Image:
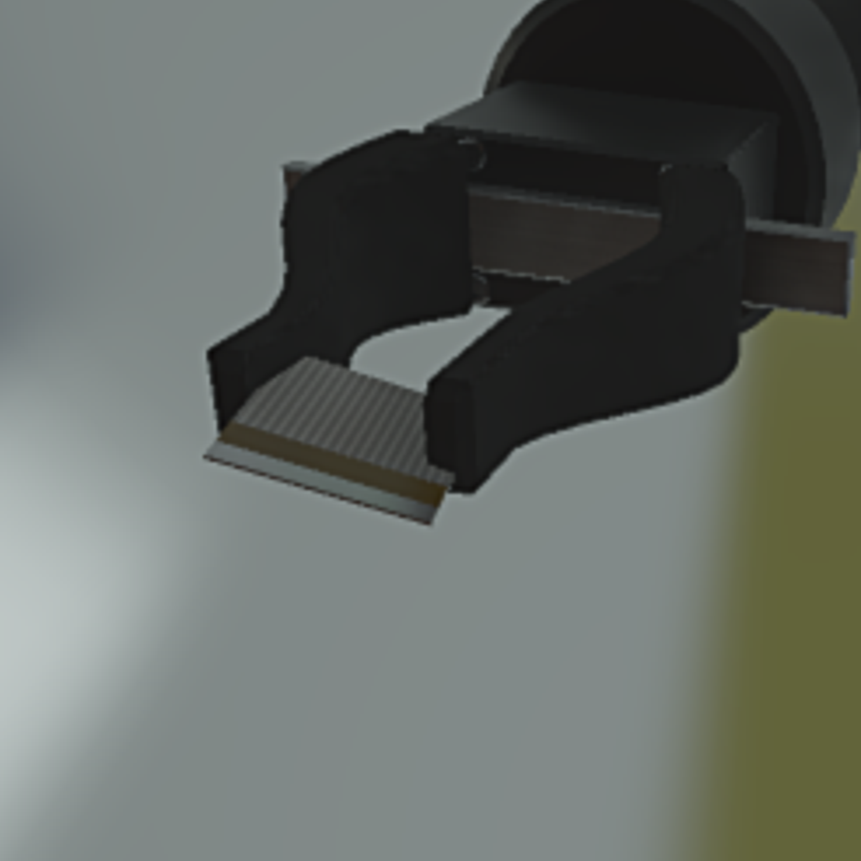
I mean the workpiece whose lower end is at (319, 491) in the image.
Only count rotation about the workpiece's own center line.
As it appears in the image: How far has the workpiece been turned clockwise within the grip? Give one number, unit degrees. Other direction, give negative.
14
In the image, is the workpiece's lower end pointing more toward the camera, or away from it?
toward
